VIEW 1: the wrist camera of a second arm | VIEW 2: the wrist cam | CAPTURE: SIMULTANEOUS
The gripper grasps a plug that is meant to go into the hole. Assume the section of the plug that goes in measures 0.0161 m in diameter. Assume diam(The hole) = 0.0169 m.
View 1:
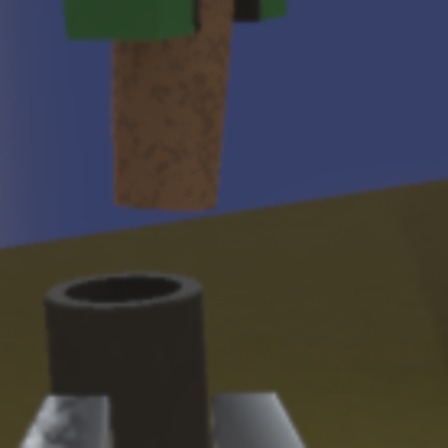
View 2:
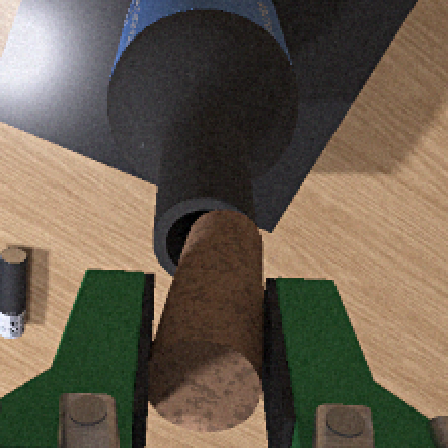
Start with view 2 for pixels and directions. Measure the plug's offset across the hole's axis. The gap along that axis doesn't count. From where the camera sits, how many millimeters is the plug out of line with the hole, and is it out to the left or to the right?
4 mm, to the right
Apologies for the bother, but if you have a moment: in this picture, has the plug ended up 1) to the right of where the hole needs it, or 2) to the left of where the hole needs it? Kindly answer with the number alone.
1
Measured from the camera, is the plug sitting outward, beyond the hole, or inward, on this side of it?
Inward
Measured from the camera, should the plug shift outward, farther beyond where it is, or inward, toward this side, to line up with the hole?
Outward
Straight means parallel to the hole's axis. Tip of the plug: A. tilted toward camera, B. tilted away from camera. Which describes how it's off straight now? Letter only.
B
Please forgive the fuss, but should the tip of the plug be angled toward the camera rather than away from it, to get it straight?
Yes
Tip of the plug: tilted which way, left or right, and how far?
6° to the right
